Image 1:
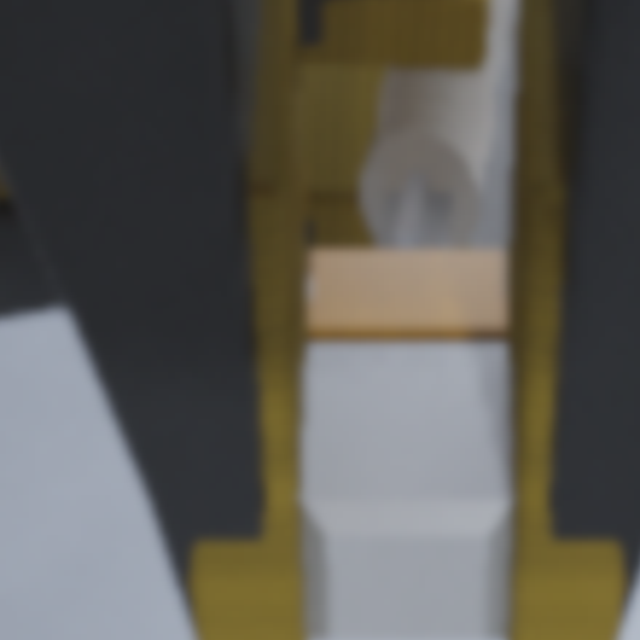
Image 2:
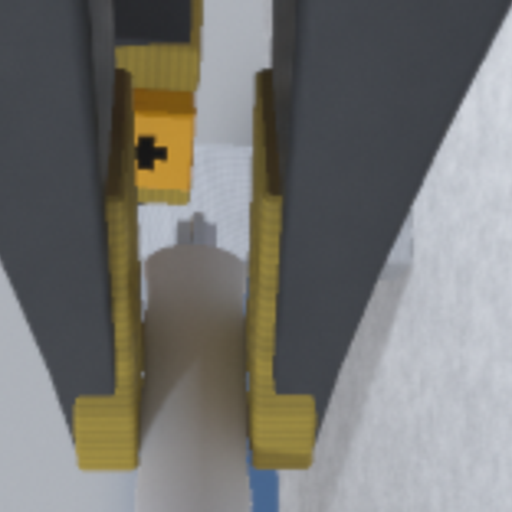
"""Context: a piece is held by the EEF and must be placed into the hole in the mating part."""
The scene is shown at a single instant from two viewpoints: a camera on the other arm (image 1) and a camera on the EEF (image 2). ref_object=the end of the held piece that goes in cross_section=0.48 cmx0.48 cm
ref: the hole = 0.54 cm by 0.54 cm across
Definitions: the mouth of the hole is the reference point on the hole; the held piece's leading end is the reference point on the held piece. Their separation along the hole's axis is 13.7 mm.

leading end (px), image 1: (408, 260)
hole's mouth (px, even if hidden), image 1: (407, 318)
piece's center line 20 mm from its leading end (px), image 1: (440, 95)
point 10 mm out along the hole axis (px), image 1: (407, 221)
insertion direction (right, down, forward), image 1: [0.00, 0.71, -0.70]
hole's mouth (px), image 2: (146, 153)
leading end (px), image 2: (196, 225)
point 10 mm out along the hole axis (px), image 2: (144, 202)
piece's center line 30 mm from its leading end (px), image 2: (194, 431)
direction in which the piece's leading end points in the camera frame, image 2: [-0.01, -0.80, 0.61]
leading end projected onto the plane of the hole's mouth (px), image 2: (196, 156)
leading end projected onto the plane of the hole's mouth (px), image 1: (408, 391)

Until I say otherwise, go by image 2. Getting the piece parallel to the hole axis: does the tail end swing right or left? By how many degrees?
right, 1°

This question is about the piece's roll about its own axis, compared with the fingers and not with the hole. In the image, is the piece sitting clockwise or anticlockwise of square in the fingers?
clockwise

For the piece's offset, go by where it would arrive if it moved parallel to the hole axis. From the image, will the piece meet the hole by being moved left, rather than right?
Yes

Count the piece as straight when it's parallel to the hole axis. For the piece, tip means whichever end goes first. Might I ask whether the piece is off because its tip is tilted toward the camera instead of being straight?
Yes

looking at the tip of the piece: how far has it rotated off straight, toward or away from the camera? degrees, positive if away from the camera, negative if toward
-7°
